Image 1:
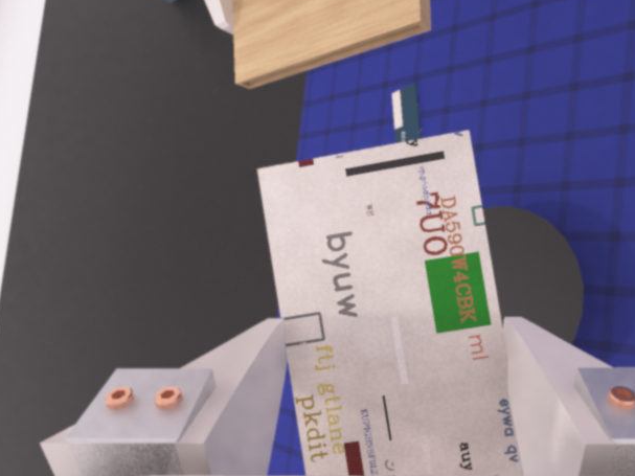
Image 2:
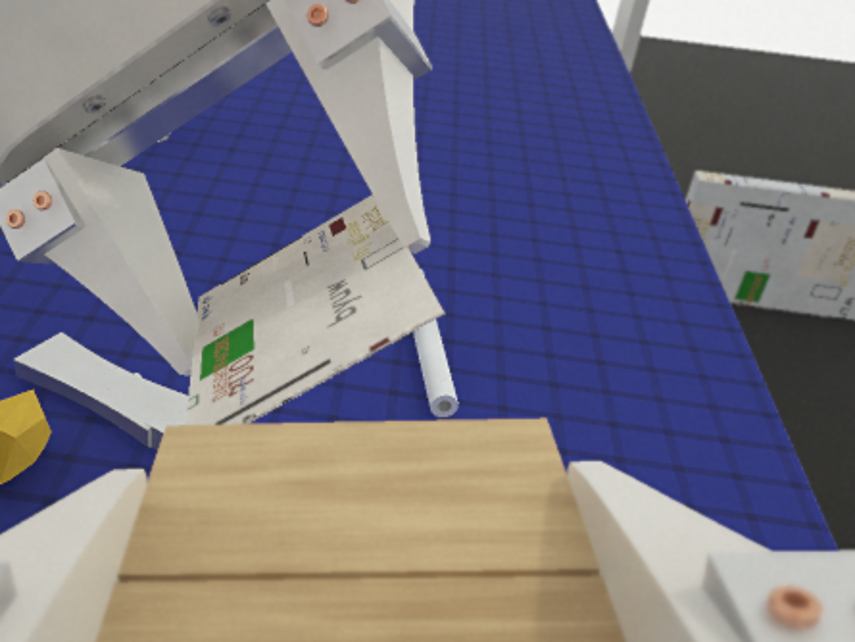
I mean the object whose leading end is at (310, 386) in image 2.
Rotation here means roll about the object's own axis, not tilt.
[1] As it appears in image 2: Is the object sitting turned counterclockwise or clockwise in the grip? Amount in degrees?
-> 3 degrees clockwise
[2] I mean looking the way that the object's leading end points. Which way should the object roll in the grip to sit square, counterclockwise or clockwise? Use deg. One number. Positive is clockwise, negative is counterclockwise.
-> 3
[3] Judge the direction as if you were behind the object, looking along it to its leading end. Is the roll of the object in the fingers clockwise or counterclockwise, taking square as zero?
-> counterclockwise
